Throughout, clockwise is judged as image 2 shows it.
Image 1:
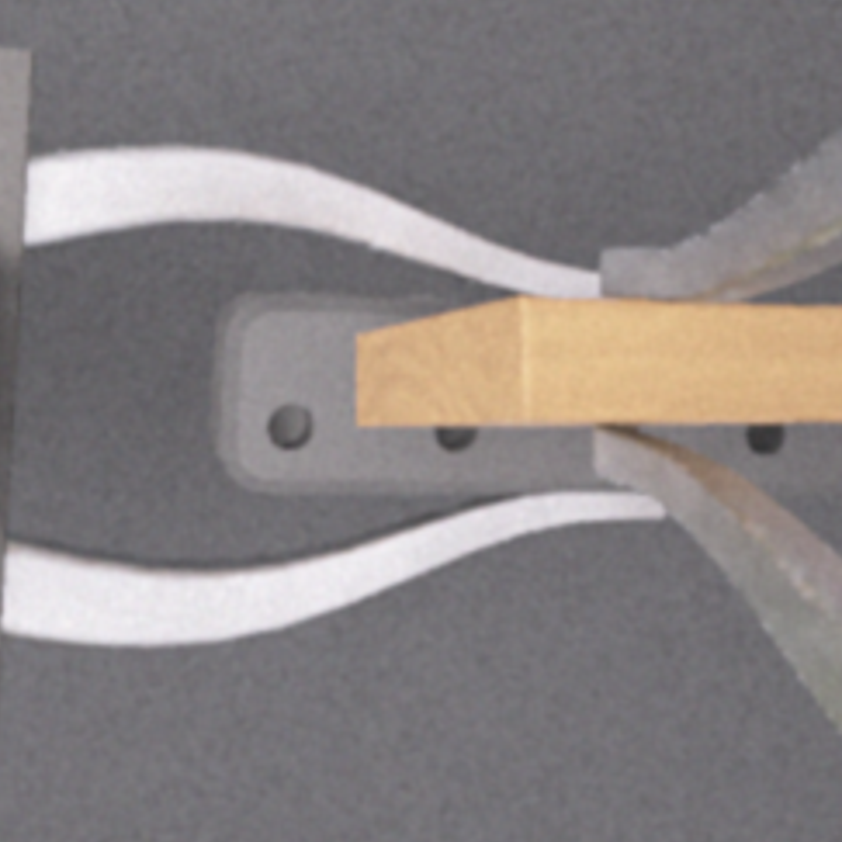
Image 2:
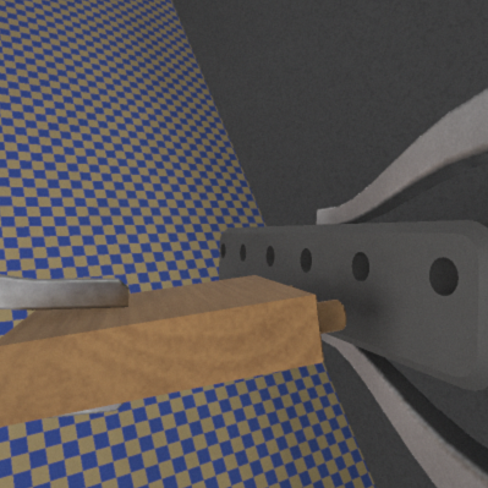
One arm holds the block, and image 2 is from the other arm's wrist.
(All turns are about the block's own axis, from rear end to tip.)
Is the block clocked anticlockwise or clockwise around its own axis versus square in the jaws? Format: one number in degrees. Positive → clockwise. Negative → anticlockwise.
0
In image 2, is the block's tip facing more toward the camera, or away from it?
Away
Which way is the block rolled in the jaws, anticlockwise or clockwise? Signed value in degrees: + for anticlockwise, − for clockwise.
0
